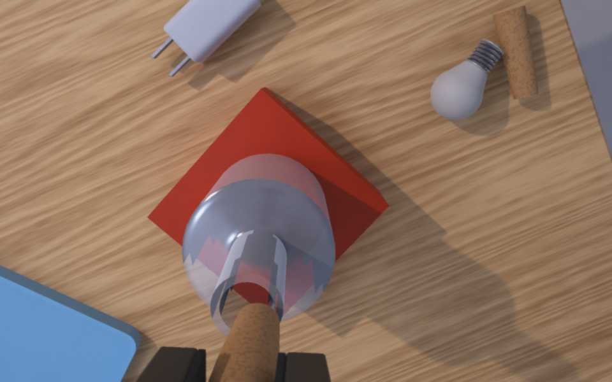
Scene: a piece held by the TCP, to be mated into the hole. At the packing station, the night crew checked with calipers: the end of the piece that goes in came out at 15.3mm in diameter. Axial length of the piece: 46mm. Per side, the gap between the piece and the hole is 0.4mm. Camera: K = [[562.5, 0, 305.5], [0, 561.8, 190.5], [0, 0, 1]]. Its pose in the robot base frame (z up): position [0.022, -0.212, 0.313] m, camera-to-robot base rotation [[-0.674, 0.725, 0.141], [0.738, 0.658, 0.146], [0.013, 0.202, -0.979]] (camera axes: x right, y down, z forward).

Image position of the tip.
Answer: (257, 323)

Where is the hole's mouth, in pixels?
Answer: (246, 308)

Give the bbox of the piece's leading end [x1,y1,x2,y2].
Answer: [236, 303, 279, 343]

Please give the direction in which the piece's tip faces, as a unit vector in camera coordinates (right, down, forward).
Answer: [0.02, -0.20, 0.98]

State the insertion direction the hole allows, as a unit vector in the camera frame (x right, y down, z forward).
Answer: [-0.01, -0.20, 0.98]

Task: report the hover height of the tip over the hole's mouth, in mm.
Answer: 3.0

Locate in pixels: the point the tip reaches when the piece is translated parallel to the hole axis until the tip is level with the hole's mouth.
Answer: (258, 319)

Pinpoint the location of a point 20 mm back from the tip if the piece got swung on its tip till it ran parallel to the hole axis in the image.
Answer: (252, 357)

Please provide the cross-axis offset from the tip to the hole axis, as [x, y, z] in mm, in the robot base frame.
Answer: [-0.3, -4.8, 0.0]

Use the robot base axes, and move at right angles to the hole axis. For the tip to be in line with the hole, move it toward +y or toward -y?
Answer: -y

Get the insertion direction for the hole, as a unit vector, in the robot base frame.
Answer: [0.00, 0.00, -1.00]

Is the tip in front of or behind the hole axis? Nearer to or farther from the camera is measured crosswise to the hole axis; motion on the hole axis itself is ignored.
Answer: behind

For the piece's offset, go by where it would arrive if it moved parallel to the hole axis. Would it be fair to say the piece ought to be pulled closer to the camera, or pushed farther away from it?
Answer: pulled

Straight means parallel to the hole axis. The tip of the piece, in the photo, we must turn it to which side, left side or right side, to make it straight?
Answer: left

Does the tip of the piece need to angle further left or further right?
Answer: Further left

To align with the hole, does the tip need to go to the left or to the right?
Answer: left

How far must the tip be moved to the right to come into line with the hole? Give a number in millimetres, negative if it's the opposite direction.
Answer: -4.0

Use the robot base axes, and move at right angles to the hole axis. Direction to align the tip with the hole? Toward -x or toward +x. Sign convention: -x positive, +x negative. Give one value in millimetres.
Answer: 0.3
